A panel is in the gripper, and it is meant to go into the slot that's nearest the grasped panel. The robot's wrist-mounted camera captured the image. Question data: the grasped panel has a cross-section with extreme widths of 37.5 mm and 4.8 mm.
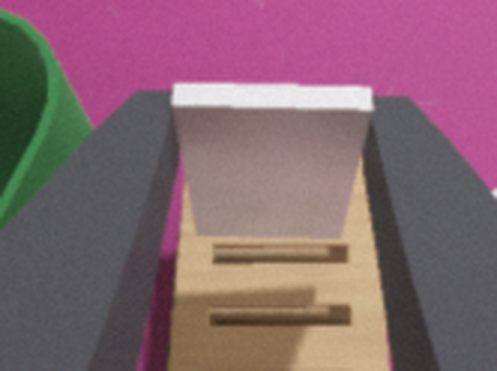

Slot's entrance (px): (280, 253)
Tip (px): (269, 228)
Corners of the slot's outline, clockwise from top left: (212, 244), (348, 243), (349, 263), (211, 264)
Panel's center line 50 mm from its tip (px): (271, 145)
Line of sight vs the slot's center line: 18°
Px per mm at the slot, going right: 3.6
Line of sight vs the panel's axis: 19°

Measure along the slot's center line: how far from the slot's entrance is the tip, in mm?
Hard to tell at this size: probably 0 to 23 mm. A closer look would settle it.
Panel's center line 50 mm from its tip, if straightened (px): (255, 146)
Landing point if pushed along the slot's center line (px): (272, 251)

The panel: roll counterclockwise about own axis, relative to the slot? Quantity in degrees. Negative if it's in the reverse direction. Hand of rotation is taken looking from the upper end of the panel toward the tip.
0

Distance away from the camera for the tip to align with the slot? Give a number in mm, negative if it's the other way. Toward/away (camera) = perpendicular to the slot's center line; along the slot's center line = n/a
-1.0

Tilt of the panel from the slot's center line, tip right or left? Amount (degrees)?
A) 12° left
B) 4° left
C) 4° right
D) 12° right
B

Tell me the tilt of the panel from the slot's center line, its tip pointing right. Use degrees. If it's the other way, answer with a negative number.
-4
